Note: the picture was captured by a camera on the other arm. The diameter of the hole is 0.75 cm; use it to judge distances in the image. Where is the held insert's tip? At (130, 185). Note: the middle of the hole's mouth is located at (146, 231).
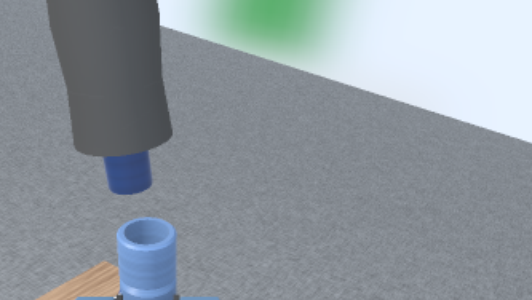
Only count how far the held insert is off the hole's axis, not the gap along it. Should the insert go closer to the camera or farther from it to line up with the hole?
Farther
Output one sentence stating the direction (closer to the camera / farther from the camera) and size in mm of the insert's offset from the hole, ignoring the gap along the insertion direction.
The insert is 4.3 mm closer to the camera.
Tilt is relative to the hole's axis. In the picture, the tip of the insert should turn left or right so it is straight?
left
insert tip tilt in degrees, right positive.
6
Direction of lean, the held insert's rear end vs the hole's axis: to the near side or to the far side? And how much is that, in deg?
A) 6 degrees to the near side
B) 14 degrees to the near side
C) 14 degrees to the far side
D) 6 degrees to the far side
D
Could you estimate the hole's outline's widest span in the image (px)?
45
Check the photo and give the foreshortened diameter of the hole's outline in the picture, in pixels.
25
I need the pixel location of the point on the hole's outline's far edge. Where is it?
(146, 219)
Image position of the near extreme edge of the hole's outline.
(147, 244)
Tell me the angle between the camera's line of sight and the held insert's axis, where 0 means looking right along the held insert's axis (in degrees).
67
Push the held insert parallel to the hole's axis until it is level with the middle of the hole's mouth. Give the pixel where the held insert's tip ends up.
(133, 247)
